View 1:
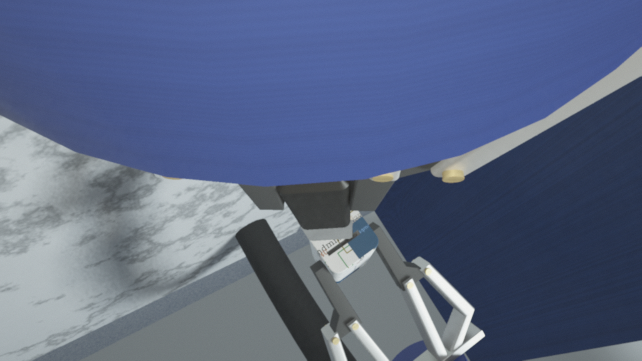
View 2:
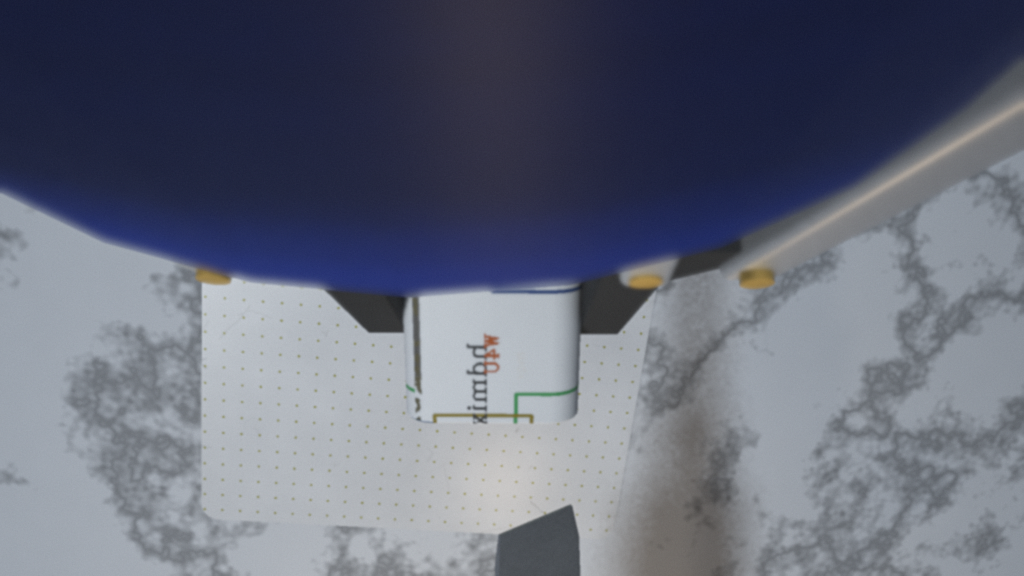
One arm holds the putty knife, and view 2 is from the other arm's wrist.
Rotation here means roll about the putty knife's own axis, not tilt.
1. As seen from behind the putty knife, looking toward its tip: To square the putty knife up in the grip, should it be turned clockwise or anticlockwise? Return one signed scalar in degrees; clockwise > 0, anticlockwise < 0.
4
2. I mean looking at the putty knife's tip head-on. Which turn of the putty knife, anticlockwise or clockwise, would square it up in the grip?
Anticlockwise
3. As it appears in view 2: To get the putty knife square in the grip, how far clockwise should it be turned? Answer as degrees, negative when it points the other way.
-4
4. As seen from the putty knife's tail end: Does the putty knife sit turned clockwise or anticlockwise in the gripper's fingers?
Anticlockwise
